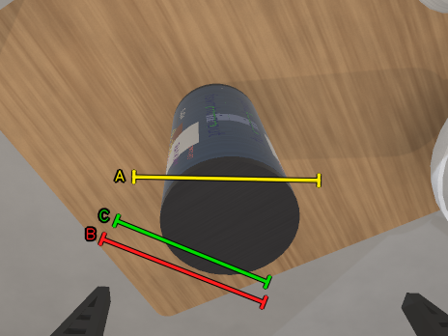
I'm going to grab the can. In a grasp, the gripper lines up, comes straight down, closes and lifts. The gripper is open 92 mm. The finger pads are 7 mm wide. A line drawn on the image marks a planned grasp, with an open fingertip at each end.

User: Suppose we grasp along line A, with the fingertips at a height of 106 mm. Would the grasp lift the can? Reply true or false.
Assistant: true
